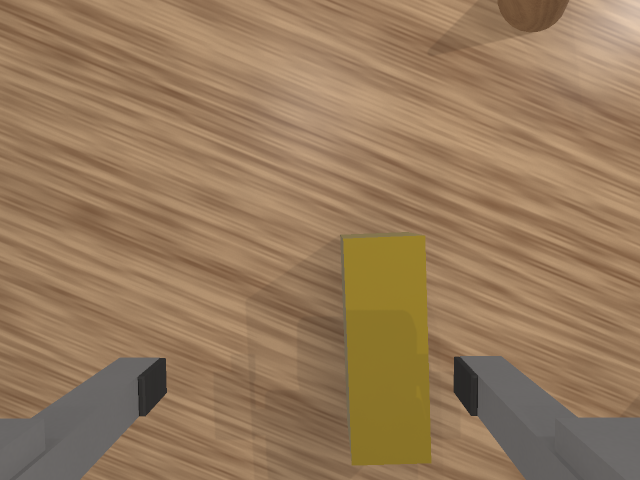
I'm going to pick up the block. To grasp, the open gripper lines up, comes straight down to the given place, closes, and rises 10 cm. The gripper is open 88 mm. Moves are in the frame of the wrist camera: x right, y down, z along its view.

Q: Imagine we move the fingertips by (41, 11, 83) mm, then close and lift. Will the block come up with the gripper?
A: No.
